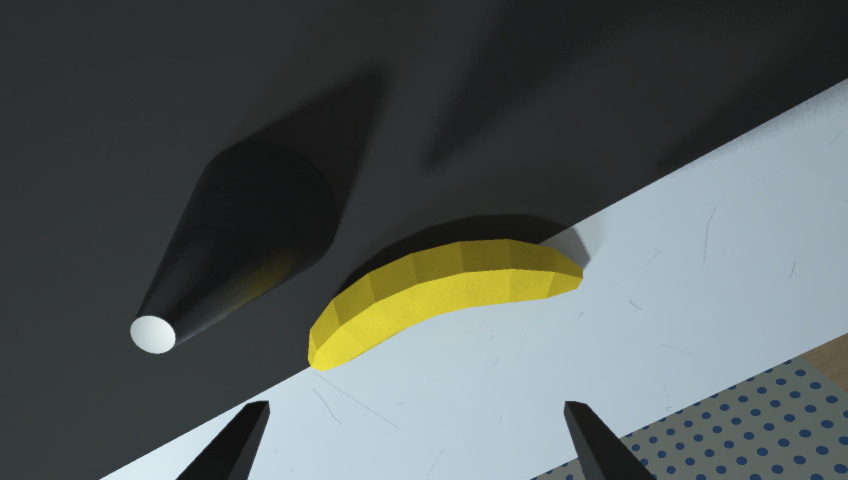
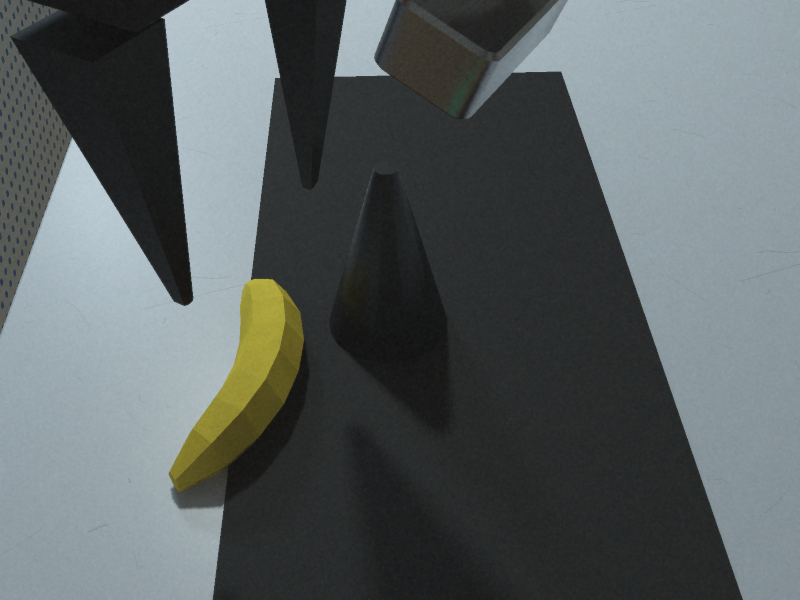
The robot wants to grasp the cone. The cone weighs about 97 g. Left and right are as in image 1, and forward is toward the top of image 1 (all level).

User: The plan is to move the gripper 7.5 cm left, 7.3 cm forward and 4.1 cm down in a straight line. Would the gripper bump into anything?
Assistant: Yes
